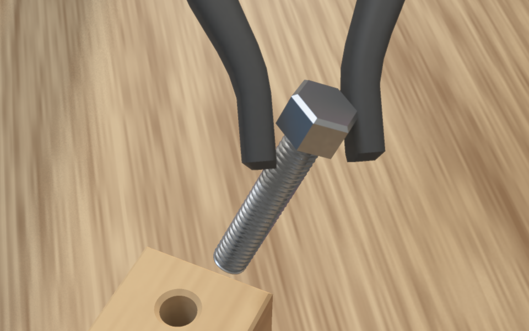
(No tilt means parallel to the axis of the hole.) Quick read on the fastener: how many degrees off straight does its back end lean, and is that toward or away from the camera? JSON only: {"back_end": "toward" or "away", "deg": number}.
{"back_end": "away", "deg": 2}
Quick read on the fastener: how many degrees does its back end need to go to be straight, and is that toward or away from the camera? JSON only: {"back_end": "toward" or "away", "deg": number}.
{"back_end": "toward", "deg": 2}
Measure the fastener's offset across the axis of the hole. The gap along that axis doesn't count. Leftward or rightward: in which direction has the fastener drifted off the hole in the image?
Rightward
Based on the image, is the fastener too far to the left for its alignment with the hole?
No
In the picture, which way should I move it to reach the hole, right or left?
left
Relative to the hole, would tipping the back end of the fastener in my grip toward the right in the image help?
No
